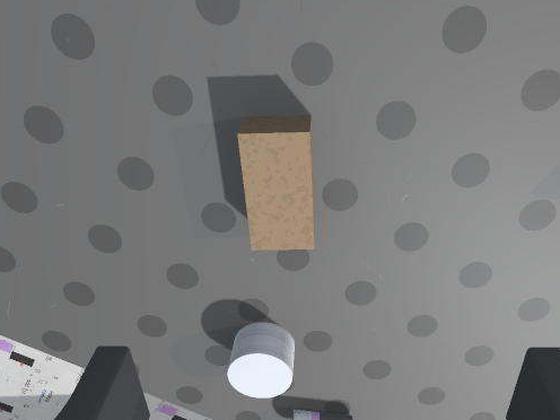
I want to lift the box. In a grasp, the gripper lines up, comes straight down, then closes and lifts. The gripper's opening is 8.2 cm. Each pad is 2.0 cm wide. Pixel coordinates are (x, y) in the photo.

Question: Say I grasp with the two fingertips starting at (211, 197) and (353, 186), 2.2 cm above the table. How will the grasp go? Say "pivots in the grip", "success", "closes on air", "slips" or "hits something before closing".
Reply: success
